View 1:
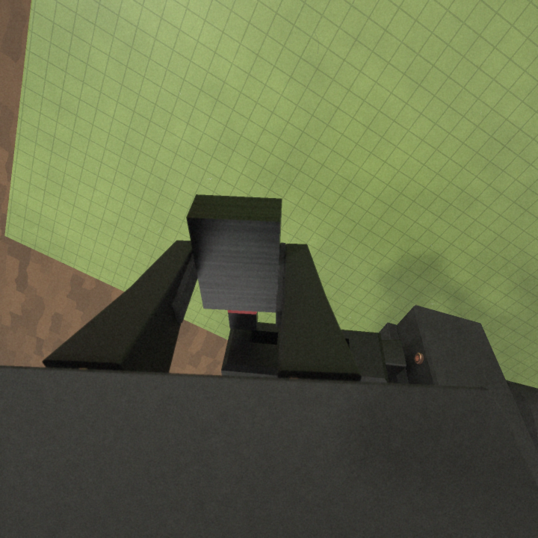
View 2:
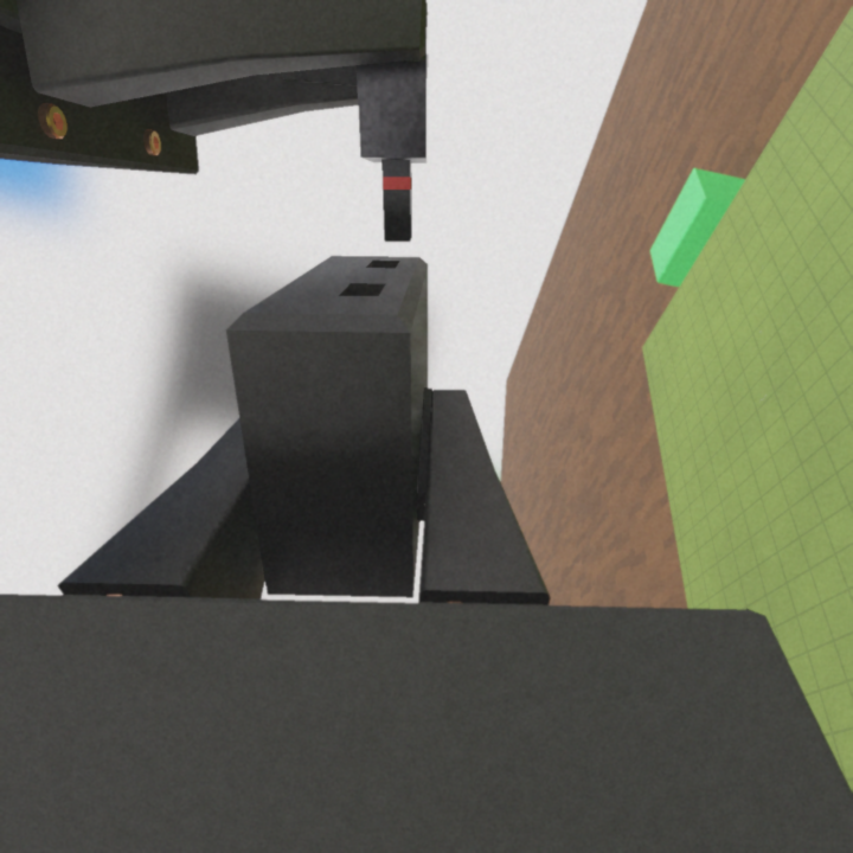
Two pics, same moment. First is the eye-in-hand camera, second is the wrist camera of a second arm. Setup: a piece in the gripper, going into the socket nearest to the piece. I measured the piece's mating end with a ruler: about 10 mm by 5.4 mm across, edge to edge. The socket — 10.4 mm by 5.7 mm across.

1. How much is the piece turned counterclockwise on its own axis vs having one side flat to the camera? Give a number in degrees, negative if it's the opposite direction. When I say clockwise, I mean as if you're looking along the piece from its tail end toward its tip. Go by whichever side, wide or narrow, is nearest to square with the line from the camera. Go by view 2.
-3
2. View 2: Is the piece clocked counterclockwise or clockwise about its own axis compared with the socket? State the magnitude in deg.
counterclockwise, 2°
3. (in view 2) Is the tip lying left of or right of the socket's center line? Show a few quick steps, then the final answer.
Tip at (398, 240), socket at (383, 264)
Gap along the axis ≈ 3.8 mm
Pushed straight in, it lands at (399, 258)
Its miss has a component of 15.8 px right
Scale that way ≈ 4.94 px/mm
Offset = 15.8 / 4.94 = 3.2 mm
Answer: right
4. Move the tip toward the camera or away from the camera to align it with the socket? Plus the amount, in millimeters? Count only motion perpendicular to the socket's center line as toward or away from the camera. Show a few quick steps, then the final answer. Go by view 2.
View 2: tip at (398, 240), socket at (383, 264)
View 1: tip at (244, 324), socket at (264, 337)
Let g be the gap along the axis, d the offset away from view 2's camera, and s the offset to the right in view 2
s ≈ 3.2 mm
In view 2 it looks 4.7 mm out along the axis: 0.99 g + 0.14 d = 4.7
In view 1 it looks -7.6 mm across the axis (right is positive): -1.0 d = -7.6
Solving: g = 3.7 mm, d = 7.6 mm
Answer: toward, 7.6 mm
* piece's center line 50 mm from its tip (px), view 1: (236, 212)
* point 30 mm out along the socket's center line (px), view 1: (264, 281)
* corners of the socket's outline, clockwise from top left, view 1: (251, 329), (278, 332), (277, 344), (249, 342)
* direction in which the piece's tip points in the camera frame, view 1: [-0.02, 0.73, 0.68]
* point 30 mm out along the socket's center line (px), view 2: (377, 85)
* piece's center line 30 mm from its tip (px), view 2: (395, 68)
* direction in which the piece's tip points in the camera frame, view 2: [-0.01, 0.91, 0.41]
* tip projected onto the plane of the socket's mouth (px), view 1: (244, 330)
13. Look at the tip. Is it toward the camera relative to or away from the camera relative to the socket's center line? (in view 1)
away
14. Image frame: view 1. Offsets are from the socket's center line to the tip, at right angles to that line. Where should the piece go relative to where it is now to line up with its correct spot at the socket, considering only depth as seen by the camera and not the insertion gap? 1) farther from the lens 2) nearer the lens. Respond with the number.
2
